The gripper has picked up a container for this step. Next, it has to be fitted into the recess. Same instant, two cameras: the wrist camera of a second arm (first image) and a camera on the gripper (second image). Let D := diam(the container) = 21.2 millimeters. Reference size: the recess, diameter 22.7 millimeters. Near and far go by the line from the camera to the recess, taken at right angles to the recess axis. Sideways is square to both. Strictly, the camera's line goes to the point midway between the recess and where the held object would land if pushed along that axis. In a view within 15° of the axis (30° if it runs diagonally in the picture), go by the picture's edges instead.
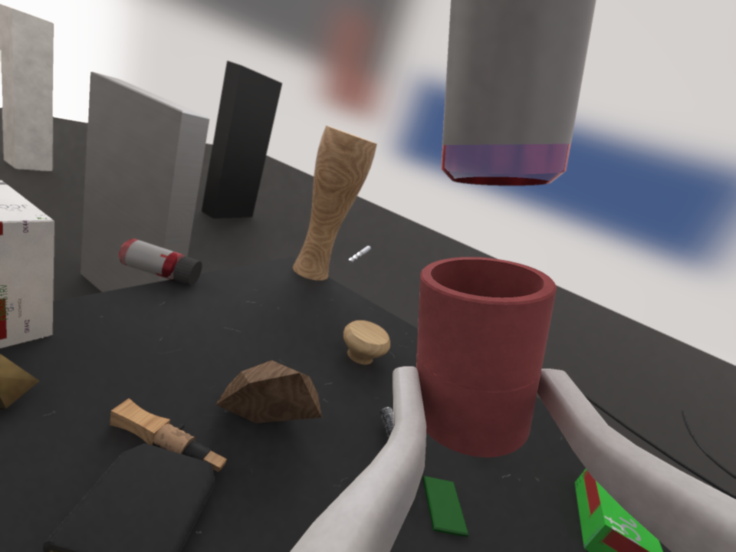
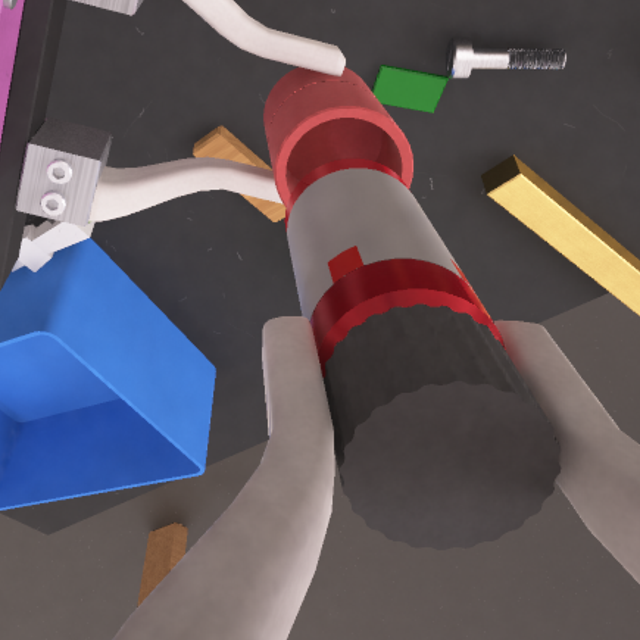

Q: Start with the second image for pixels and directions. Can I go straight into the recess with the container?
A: No. Move the container 2.2 mm right and 2.1 mm away from the camera. Then push it straight in.
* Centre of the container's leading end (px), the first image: [499, 180]
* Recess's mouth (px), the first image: [485, 275]
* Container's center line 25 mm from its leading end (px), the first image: [517, 20]
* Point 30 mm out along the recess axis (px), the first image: [502, 121]
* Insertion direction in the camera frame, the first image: [0.01, 0.94, 0.34]
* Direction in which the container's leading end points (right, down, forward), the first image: [0.01, 0.94, 0.34]
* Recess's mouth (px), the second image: [343, 172]
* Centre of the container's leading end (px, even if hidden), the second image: [347, 212]
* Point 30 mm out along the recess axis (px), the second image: [376, 247]
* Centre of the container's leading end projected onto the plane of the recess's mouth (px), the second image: [329, 167]
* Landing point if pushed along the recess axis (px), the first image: [487, 281]
